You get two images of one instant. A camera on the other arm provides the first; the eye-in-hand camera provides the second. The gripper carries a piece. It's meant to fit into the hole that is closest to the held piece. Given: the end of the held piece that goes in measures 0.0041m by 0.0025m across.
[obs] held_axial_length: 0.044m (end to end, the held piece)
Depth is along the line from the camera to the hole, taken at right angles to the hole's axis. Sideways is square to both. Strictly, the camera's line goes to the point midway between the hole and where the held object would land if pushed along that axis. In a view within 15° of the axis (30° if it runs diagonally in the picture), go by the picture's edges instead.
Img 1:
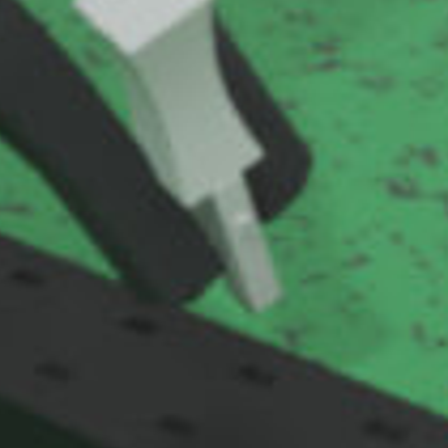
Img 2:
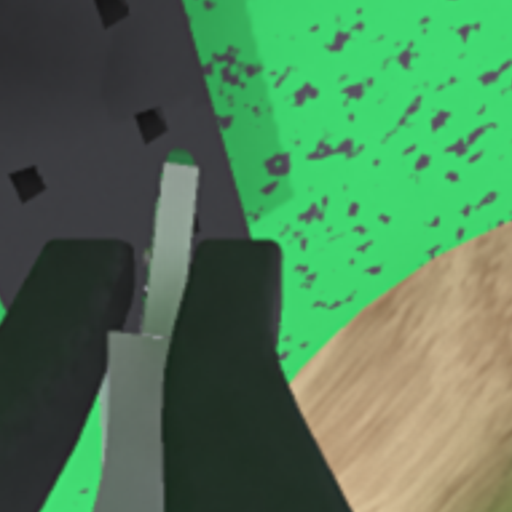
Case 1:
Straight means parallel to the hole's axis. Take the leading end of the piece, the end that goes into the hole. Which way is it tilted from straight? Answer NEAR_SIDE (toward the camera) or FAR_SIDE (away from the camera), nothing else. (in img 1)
FAR_SIDE
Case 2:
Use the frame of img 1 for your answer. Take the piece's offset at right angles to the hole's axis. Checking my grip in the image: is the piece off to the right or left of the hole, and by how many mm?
Left, 1.0 mm
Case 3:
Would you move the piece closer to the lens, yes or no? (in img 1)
Yes
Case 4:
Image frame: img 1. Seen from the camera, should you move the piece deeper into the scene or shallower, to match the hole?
Shallower
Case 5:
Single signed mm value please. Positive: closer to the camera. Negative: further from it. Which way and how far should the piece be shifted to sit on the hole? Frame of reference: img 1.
1.0
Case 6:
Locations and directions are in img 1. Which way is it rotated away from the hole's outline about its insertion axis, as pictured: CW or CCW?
CW
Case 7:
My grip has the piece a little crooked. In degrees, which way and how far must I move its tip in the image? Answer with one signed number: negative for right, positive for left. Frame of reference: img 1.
14.9°
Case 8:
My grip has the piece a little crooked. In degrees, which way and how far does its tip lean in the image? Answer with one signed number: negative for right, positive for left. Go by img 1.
-14.9°
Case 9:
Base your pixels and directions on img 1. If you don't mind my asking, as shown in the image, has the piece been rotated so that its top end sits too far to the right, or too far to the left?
Its top end sits 14.9° too far to the left.
